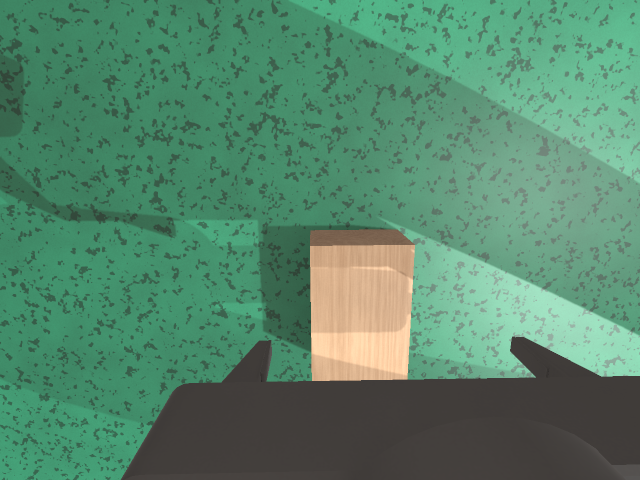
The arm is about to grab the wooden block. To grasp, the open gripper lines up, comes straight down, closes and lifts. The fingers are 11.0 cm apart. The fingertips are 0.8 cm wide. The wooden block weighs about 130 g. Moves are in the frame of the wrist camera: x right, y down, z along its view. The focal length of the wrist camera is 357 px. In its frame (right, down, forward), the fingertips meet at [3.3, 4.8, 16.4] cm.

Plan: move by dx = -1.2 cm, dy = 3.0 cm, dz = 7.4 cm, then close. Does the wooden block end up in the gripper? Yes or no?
Yes
